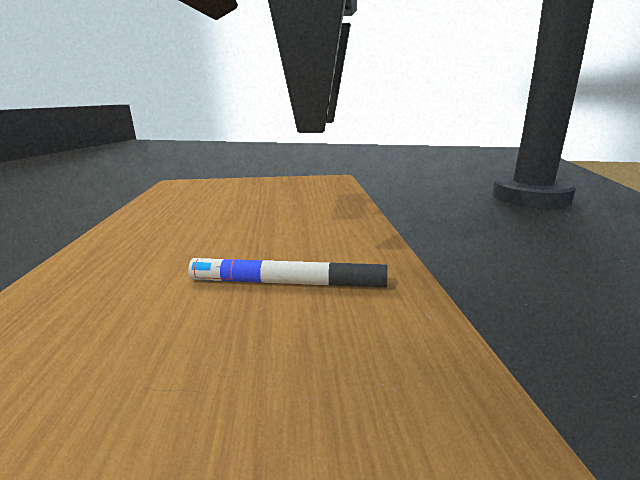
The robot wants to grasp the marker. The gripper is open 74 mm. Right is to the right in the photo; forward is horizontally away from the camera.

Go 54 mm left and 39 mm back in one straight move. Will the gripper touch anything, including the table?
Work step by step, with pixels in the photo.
Path of the gripper's tip: (318, 127) to (233, 134)
Height above the table: 102 mm to 102 mm
Nothing is in the way.
Answer: No.
